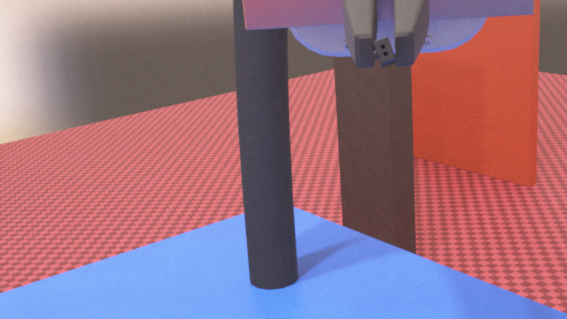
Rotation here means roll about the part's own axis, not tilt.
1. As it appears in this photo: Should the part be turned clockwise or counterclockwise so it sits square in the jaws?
clockwise
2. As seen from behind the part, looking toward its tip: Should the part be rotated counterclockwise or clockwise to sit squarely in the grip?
counterclockwise
